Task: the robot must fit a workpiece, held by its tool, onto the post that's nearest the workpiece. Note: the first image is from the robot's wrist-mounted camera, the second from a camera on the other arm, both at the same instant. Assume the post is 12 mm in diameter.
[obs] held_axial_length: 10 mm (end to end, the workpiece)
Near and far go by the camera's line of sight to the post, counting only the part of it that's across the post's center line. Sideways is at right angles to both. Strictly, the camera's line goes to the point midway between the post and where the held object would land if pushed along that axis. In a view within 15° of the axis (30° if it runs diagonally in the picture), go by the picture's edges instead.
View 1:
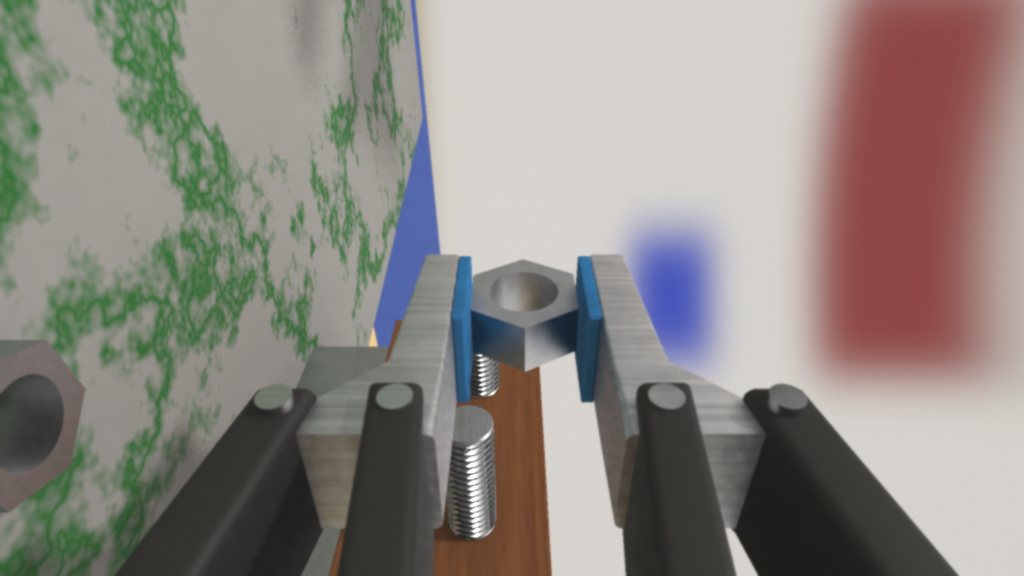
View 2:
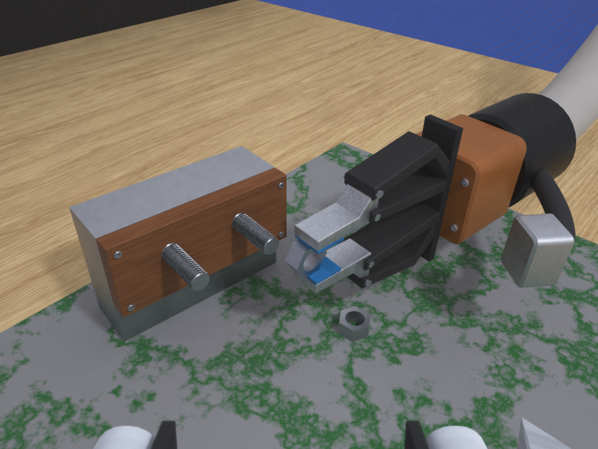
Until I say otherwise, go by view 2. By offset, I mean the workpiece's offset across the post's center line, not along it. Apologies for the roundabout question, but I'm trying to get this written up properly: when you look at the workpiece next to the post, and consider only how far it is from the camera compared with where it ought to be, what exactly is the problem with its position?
It's too close to the camera

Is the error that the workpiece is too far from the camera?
No

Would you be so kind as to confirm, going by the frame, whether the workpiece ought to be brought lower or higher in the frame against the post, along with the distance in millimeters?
Lower, 7.7 mm

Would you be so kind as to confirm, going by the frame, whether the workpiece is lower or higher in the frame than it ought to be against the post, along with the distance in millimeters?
Higher, 7.7 mm
